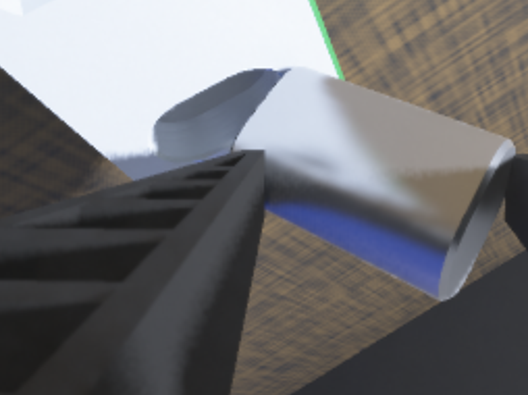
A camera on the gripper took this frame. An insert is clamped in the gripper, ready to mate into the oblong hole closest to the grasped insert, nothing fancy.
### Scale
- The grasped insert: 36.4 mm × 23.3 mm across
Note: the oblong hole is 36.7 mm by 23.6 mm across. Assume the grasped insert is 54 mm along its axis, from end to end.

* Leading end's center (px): (271, 129)
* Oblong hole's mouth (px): (221, 117)
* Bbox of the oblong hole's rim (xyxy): [152, 71, 287, 160]
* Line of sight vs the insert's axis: 59°
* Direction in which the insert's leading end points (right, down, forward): [-0.82, -0.30, 0.49]
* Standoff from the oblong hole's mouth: 10.0 mm
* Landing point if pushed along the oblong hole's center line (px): (257, 100)
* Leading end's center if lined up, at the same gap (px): (234, 147)
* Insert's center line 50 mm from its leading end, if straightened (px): (364, 318)
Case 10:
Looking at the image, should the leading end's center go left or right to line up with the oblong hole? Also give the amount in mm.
Left, 9.9 mm
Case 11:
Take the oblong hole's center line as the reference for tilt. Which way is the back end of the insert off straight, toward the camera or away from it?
Toward the camera, by 6°.
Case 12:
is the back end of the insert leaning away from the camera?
no
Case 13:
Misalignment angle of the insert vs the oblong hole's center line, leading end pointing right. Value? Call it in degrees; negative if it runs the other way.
-34
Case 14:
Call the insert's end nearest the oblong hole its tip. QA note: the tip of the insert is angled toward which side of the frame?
Left
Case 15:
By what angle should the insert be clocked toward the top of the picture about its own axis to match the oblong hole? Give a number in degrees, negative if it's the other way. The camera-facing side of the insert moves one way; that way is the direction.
-5
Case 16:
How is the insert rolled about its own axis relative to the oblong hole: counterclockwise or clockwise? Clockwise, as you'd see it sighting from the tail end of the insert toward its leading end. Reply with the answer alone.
Clockwise
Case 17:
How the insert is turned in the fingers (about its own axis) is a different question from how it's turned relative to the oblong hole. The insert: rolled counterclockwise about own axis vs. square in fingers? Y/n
Yes
